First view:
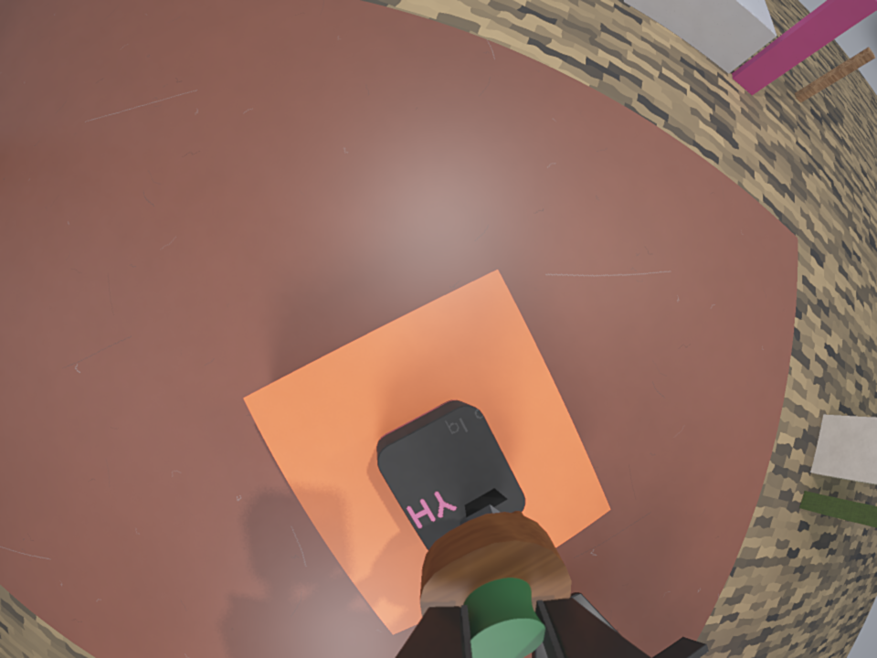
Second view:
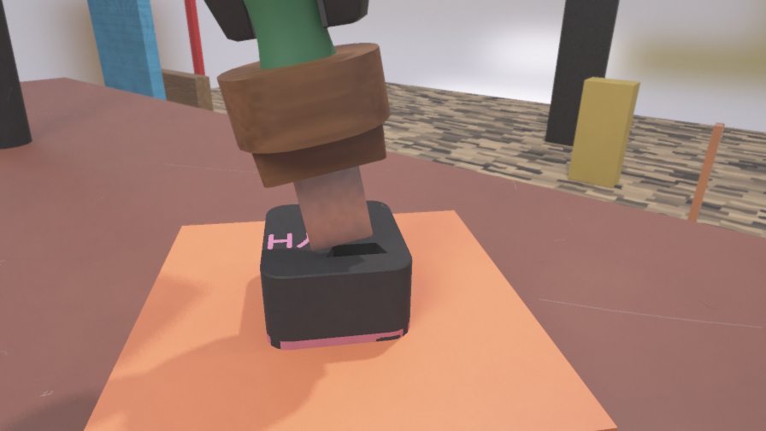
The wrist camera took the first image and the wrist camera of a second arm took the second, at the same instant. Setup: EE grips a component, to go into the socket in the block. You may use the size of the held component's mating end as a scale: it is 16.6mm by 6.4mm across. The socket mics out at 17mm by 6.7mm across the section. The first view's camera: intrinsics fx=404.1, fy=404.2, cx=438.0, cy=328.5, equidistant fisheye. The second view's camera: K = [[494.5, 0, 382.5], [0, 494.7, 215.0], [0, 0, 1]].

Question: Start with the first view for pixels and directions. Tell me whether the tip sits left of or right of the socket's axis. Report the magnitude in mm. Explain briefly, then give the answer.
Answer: Tip at (479, 519), socket at (483, 503)
Gap along the axis ≈ 4.7 mm
Pushed straight in, it lands at (476, 514)
Its miss has a component of 7.4 px left
Scale that way ≈ 2.73 px/mm
Offset = 7.4 / 2.73 = 2.7 mm
=> Left, 2.7 mm
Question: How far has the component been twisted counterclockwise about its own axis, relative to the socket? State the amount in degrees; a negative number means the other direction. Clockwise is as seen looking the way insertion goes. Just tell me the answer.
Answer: 5
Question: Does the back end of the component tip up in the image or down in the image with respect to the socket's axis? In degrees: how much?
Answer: Down, 5°
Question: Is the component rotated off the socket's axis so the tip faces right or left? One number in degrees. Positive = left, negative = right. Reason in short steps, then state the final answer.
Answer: Tip at (479, 519)
50 mm back along its center line: (498, 609)
If it were straight, that would be at (533, 591)
The difference has a component of 32.7 px left
At about 4.08 px/mm, that's 32.7 / 4.08 = 8.0 mm
Its back end leans asin(8.0 / 50) = 9° that way, so its tip points right
=> -9
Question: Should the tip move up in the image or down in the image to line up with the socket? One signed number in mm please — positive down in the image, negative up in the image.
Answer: -4.0
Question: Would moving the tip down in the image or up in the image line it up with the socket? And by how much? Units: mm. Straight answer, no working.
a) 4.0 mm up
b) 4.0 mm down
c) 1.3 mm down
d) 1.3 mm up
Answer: a
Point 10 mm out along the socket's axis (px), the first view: (491, 513)
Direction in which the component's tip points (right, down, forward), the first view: [0.00, 0.00, 1.00]
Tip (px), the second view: (340, 238)
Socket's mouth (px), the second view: (355, 249)
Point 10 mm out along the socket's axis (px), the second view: (355, 216)
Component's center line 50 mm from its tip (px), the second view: (295, 45)
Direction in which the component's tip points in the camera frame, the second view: [0.17, 0.89, 0.43]
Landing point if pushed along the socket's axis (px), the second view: (341, 254)
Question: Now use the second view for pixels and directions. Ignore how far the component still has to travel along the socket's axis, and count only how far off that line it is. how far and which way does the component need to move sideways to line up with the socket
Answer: 4.0 mm right
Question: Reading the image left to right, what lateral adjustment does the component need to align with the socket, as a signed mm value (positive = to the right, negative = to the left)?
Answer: +4.0 mm
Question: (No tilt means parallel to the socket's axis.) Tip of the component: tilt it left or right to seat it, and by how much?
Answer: Left by 10°
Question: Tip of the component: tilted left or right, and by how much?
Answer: Right by 10°
